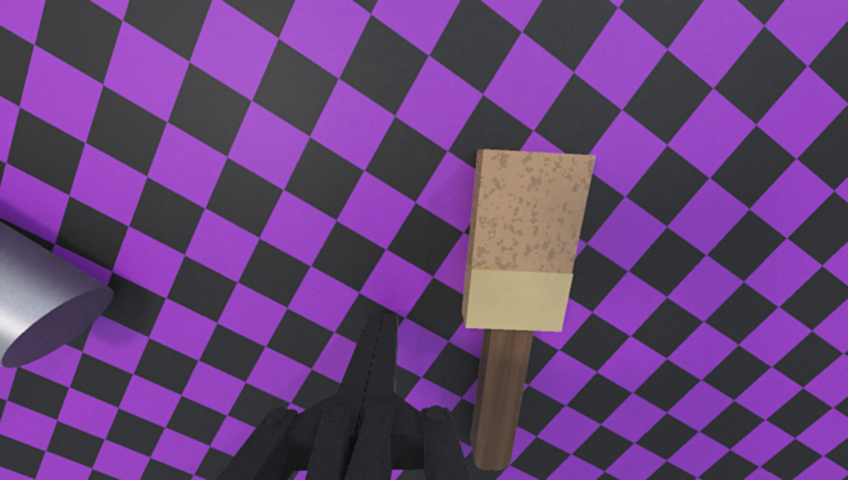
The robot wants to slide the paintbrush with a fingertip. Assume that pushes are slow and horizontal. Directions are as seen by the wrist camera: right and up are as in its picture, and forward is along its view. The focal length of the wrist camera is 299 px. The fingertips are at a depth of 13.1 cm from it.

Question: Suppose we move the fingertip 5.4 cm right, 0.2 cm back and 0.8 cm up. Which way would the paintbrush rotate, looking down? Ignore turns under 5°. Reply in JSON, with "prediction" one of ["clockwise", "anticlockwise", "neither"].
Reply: {"prediction": "neither"}

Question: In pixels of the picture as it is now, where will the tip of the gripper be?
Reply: [508, 308]

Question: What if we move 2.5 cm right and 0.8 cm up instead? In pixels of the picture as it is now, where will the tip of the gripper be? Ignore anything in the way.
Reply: [440, 307]
